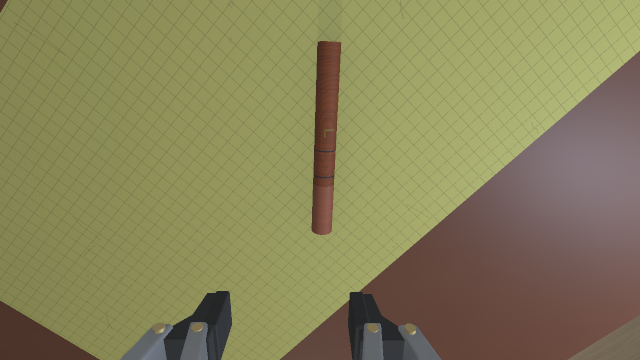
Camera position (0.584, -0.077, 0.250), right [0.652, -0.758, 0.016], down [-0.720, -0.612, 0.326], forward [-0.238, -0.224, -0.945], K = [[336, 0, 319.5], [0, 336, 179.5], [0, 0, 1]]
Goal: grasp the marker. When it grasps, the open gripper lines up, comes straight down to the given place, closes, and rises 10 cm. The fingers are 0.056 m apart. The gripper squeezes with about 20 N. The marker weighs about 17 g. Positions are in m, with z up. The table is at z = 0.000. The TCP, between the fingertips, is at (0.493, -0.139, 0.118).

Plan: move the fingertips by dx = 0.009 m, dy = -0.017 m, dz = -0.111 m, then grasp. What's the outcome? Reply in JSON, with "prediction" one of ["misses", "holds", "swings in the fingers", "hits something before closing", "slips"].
{"prediction": "holds"}

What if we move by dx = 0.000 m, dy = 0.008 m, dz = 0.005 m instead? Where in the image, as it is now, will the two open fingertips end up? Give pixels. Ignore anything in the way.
(215, 305) and (337, 306)

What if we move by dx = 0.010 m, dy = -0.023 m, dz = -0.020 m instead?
(284, 292) and (387, 293)

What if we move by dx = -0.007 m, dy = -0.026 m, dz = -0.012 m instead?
(268, 327) and (373, 327)

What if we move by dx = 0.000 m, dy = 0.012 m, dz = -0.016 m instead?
(218, 273) and (327, 274)

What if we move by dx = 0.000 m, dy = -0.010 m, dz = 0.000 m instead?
(247, 318) and (363, 319)

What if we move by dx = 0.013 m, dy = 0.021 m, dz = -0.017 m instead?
(220, 246) and (332, 247)
